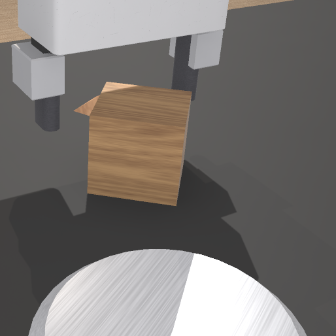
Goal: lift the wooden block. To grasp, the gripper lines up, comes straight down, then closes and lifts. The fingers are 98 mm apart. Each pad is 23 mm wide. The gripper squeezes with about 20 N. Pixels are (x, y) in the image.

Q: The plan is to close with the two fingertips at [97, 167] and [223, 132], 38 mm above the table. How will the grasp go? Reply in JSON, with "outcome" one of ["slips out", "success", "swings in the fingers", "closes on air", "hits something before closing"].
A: {"outcome": "slips out"}
